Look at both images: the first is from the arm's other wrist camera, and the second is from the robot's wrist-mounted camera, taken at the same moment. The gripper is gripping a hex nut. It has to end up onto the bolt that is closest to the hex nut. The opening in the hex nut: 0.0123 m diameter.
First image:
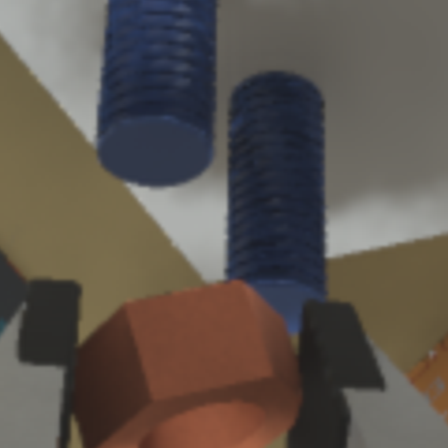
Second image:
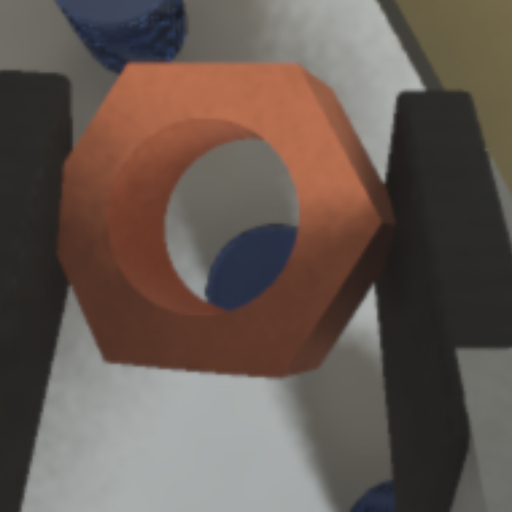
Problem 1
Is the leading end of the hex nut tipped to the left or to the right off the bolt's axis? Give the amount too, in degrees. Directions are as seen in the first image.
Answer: 18° left
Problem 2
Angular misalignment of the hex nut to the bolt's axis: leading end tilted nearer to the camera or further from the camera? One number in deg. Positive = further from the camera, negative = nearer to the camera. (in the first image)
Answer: -3
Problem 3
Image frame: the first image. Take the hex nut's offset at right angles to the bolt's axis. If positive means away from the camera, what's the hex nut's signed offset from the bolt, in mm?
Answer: +5 mm
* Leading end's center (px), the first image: (172, 338)
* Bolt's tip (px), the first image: (154, 156)
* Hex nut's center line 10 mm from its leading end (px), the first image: (201, 431)
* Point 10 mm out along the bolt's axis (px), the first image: (149, 241)
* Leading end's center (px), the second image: (248, 225)
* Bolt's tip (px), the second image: (277, 293)
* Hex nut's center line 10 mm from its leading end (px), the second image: (201, 216)
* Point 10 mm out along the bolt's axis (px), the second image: (283, 298)
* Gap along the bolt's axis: 17 mm
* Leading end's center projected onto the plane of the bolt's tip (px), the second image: (244, 229)
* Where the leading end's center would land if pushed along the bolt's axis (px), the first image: (179, 189)
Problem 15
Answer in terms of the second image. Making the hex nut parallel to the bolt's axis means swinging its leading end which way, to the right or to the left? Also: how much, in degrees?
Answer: 18° left
